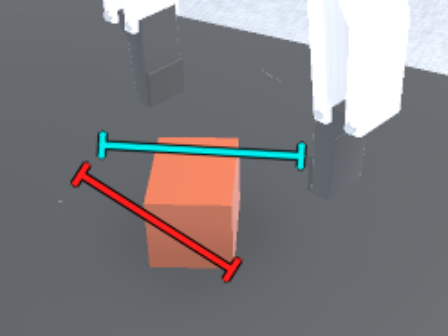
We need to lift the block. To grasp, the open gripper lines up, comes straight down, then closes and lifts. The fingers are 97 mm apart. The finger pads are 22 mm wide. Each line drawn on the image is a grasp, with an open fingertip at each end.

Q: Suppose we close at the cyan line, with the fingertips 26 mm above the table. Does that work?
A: Yes
